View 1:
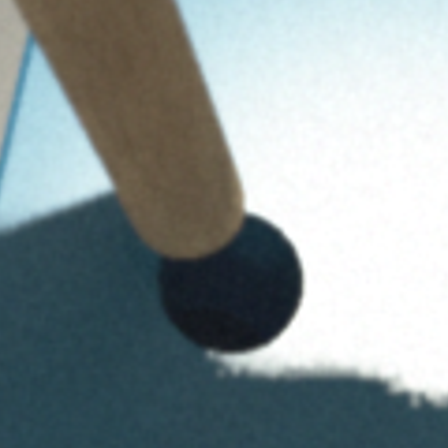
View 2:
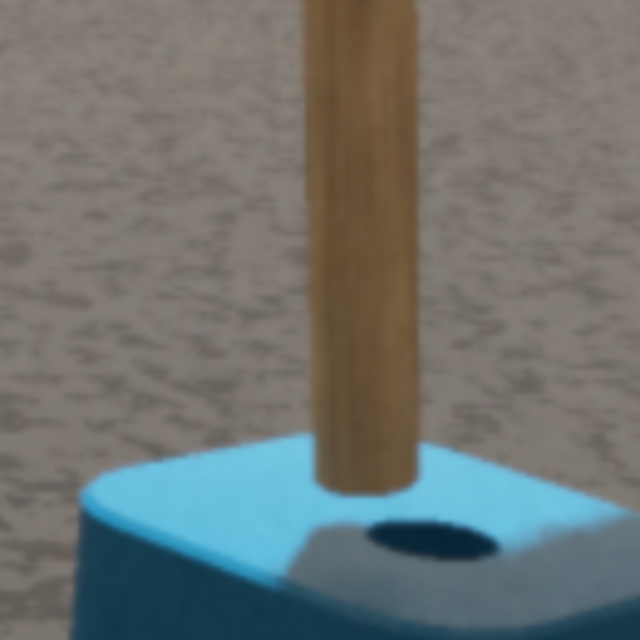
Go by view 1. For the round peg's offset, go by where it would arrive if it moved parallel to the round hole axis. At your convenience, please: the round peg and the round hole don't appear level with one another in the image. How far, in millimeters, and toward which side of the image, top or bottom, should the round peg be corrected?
Toward the bottom, 4.9 mm

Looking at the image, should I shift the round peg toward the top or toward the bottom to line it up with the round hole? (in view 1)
Shift it toward the bottom of the image.

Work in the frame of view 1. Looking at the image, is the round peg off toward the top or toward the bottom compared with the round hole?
It's off toward the top of the image.

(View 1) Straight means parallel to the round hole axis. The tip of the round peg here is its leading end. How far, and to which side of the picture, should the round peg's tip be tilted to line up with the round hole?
10° to the left

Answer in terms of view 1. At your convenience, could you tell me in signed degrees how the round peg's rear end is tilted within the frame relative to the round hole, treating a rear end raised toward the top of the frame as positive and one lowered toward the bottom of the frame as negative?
+2°

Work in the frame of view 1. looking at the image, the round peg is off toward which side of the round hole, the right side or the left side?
the left side

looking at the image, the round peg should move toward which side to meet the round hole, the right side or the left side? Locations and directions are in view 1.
the right side
